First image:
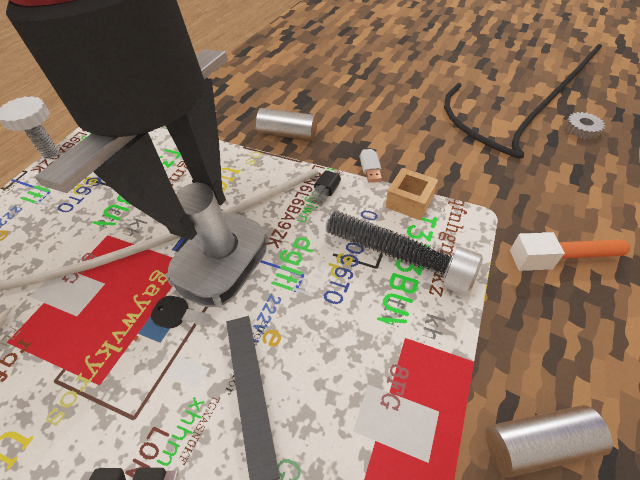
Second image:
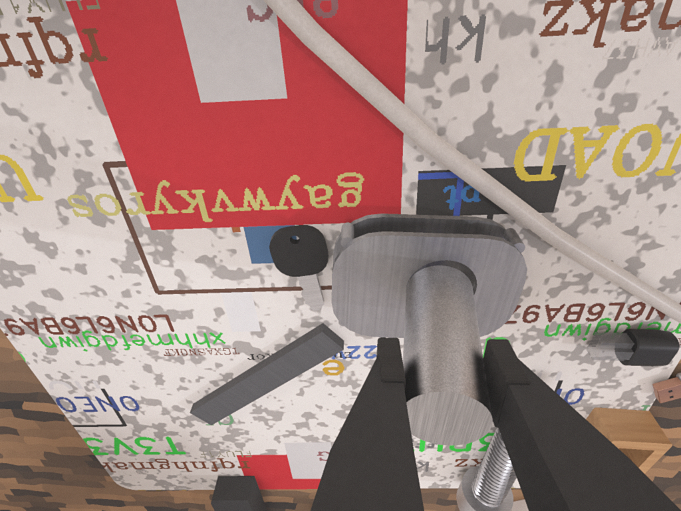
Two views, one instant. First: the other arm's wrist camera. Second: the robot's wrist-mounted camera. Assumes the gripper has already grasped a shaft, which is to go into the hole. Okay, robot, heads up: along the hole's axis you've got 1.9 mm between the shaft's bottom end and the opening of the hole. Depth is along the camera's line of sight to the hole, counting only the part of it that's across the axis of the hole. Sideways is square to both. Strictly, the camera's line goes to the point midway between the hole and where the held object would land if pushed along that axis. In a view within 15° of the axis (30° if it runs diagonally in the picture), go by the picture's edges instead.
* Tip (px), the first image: (217,243)
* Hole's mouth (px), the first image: (219,244)
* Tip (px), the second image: (439,291)
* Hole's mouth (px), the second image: (441,288)
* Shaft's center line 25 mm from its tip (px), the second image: (441,339)
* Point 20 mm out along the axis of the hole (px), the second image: (451,325)
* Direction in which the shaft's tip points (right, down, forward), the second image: [0.16, -0.58, 0.80]
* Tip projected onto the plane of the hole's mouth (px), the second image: (438,288)
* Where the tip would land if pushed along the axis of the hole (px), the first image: (218,245)

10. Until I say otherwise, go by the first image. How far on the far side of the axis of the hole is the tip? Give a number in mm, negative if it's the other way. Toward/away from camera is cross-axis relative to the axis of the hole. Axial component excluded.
-0.7

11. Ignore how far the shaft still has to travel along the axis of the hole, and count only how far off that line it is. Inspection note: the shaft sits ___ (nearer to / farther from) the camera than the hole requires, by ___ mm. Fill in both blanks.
Nearer to, 0.7 mm

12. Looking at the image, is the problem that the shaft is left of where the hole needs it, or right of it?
It's left of it.

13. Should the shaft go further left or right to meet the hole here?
right

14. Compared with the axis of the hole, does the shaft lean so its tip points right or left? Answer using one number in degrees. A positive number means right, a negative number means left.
+5
